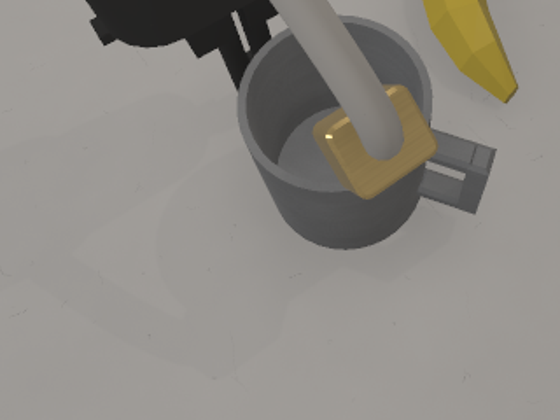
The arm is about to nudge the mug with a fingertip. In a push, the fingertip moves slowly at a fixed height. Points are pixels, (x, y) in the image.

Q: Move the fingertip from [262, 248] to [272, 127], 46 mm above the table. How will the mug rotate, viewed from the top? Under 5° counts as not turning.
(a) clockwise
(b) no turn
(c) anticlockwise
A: a
